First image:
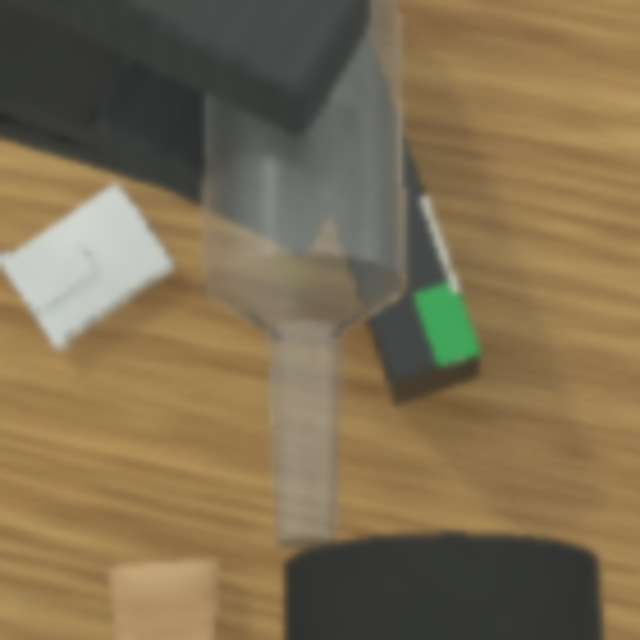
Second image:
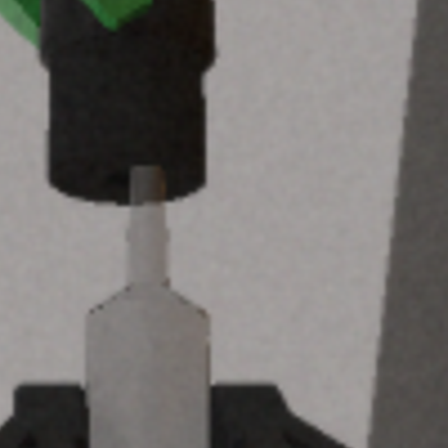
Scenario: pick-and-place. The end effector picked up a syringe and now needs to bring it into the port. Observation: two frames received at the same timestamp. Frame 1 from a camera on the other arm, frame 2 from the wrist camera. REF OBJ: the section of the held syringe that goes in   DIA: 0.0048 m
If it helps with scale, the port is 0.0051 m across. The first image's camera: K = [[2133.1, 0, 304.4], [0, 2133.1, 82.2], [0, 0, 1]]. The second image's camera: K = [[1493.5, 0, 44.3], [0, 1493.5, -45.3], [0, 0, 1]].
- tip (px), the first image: [305, 543]
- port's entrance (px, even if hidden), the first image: [440, 565]
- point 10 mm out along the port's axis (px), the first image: [435, 403]
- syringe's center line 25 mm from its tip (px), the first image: [303, 166]
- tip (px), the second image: [147, 170]
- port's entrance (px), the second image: [126, 179]
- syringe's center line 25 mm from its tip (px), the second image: [148, 395]
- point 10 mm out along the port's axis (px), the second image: [126, 261]
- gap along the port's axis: 1.8 mm
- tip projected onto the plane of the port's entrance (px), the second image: [147, 155]
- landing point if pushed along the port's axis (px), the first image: [306, 572]

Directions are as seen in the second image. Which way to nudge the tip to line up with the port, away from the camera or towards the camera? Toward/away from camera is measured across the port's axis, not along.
away
